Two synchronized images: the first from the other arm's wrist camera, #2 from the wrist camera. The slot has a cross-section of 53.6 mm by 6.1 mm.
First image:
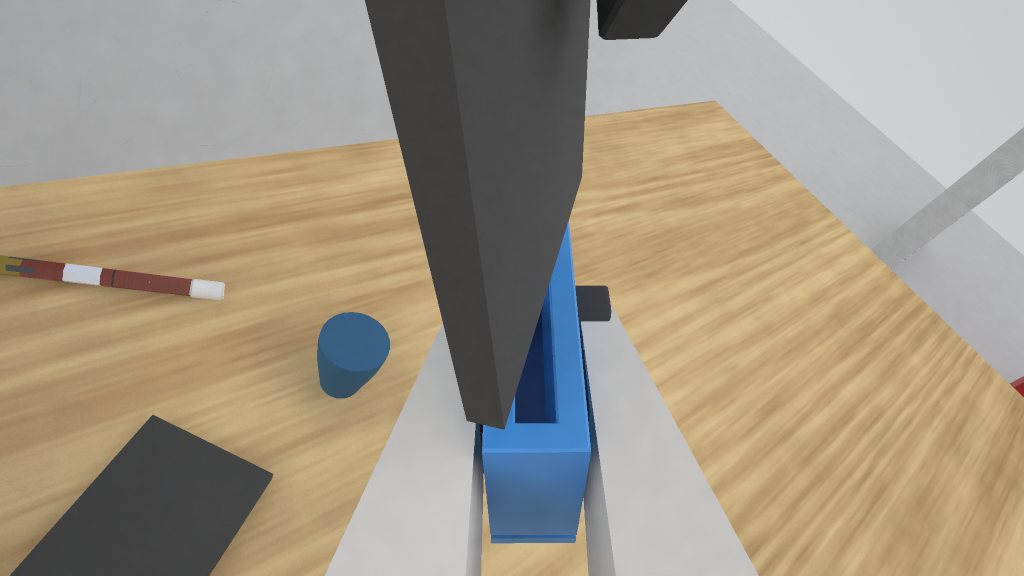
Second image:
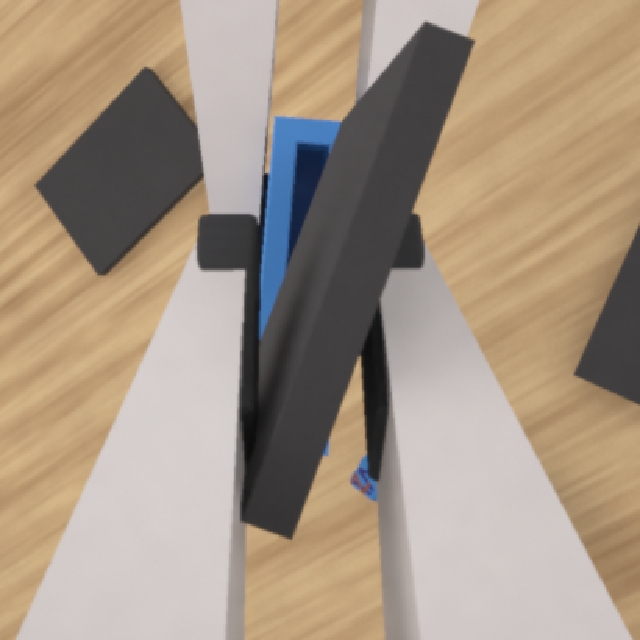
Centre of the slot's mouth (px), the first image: (531, 288)
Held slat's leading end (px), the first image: (533, 281)
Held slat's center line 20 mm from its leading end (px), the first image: (529, 188)
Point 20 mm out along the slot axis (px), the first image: (533, 199)
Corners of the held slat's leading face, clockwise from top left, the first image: (553, 173), (582, 177), (504, 430), (466, 421)
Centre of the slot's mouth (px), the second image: (301, 287)
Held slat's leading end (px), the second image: (304, 264)
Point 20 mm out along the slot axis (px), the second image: (304, 300)
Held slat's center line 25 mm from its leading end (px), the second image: (316, 267)
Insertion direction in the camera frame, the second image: [0.00, -0.05, 1.00]
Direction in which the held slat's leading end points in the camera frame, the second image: [-0.05, 0.02, 1.00]
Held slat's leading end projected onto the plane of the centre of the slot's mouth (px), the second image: (303, 260)
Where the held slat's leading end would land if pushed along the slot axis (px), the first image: (532, 309)

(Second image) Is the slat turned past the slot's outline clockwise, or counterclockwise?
clockwise

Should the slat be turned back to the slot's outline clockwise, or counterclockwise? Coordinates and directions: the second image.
counterclockwise

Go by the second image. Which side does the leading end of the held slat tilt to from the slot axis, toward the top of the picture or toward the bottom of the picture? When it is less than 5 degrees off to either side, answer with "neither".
neither

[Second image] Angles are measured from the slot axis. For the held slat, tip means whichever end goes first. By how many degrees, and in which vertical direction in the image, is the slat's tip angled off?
3.6° down

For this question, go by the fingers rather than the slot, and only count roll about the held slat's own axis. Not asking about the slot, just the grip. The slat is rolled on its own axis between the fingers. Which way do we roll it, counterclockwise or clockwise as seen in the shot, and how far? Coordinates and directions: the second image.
Counterclockwise, 20.7°

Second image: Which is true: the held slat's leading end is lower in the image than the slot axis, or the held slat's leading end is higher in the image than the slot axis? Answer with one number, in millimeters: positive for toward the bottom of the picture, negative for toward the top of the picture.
-5.0
